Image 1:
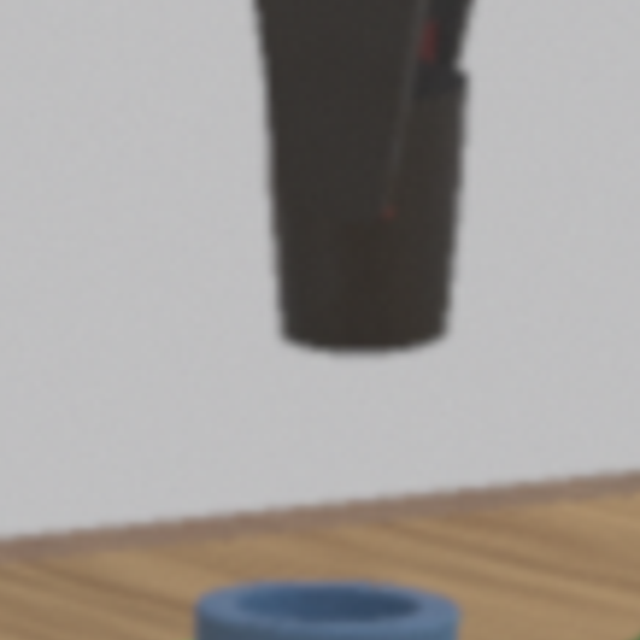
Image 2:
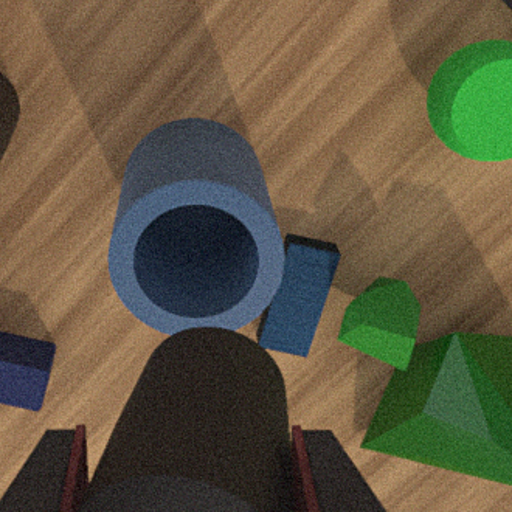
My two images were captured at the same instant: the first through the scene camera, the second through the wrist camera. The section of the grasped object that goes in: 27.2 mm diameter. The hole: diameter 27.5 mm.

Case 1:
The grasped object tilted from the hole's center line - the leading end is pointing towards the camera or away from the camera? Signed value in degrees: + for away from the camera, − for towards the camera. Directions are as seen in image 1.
9
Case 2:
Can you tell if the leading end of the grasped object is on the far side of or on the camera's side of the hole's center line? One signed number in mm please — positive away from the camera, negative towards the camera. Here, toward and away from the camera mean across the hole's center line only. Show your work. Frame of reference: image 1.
Image 1: leading end at (363, 331), hole at (327, 604)
Image 2: leading end at (213, 389), hole at (195, 262)
Let g be the gap along the axis, d the offset away from image 1's camera, and s the offset to the right in image 1
s ≈ 3.7 mm
In image 1 it looks 39.6 mm out along the axis: 0.98 g + 0.19 d = 39.6
In image 2 it looks 2.2 mm across the axis (right is positive): 0.99 d + 0.16 s = 2.2
Solving: g = 40.1 mm, d = 1.6 mm
Answer: 1.6
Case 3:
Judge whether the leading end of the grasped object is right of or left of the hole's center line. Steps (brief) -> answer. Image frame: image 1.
Leading end at (363, 331), hole at (327, 604)
Gap along the axis ≈ 40.0 mm
Pushed straight in, it lands at (352, 602)
Its miss has a component of 25.1 px right
Scale that way ≈ 6.87 px/mm
Offset = 25.1 / 6.87 = 3.7 mm
Answer: right
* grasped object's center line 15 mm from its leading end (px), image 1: (364, 230)
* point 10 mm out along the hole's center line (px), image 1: (329, 537)
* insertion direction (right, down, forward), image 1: [0.00, 0.96, 0.27]
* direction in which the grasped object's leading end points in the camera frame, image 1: [0.06, 0.91, 0.41]
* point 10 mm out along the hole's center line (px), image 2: (196, 285)
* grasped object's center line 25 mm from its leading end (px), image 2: (192, 500)
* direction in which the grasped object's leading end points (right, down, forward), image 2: [0.19, -0.30, 0.94]
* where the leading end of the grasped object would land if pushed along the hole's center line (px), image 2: (206, 276)
